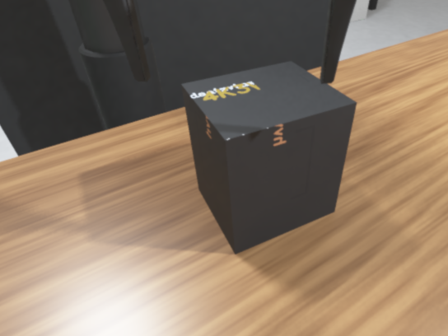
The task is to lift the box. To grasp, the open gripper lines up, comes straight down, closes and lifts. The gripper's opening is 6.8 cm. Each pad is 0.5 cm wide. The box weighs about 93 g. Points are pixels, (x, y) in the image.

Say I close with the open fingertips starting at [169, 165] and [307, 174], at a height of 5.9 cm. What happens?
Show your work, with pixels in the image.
Way in: clear.
The fingers overlap it by 2.2 cm from their tips.
They meet a corner or a slope.
That's too steep for friction to hold.
Answer: It slips out as the fingers close.
